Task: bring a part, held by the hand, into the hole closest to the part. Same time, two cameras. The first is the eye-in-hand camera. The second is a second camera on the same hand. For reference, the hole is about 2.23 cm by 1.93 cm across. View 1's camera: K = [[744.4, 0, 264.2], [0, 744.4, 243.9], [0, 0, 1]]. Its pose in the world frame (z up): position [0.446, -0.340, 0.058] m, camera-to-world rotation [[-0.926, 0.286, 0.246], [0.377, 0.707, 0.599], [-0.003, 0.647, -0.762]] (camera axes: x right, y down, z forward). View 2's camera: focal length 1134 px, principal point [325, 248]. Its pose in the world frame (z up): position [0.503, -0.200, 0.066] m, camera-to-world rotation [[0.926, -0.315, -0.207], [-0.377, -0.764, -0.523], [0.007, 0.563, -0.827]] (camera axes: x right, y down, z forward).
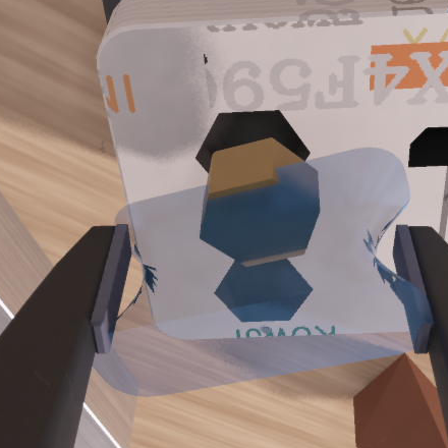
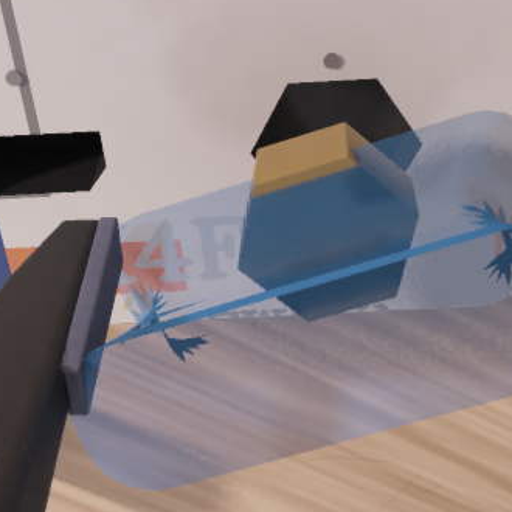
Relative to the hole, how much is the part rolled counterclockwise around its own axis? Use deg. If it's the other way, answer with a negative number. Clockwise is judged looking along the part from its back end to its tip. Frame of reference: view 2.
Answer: +15

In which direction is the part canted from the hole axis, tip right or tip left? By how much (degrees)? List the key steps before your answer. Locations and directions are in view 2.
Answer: Tip at [325, 199]
30 mm back along its center line: [330, 332]
If it were straight, that would be at [327, 357]
The difference has a component of 3.5 px right
At about 10.05 px/mm, that's 3.5 / 10.05 = 0.3 mm
Its back end leans asin(0.3 / 30) = 1° that way, so its tip points left
Final answer: Left, 1°

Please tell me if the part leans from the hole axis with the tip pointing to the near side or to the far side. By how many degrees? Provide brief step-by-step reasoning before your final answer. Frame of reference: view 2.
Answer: Tip at [325, 199]
30 mm back along its center line: [330, 332]
If it were straight, that would be at [327, 357]
The difference has a component of 24.3 px to the near side
At about 7.82 px/mm, that's 24.3 / 7.82 = 3.1 mm
Its back end leans asin(3.1 / 30) = 6° that way, so its tip points to the far side
Final answer: Far side, 6°

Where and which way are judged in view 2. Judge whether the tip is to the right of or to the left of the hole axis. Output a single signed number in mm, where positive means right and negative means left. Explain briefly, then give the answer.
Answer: Tip at [325, 199], hole at [336, 148]
Gap along the axis ≈ 10.4 mm
Pushed straight in, it lands at [325, 157]
Its miss has a component of 11.3 px left
Scale that way ≈ 7.73 px/mm
Offset = 11.3 / 7.73 = 1.5 mm
Final answer: -1.5

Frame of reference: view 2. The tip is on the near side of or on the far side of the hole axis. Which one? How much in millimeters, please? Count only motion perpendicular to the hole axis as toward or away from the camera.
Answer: Far side, 1.2 mm

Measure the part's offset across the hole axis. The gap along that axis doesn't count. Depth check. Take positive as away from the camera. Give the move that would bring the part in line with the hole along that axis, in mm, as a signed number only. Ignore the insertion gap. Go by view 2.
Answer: -1.2
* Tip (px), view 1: [259, 181]
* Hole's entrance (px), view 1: [252, 155]
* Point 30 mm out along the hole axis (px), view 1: [249, 258]
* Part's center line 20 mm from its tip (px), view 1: [257, 263]
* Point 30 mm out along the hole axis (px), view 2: [340, 286]
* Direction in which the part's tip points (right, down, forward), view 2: [-0.02, -0.47, 0.88]
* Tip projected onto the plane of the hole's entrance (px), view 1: [260, 149]
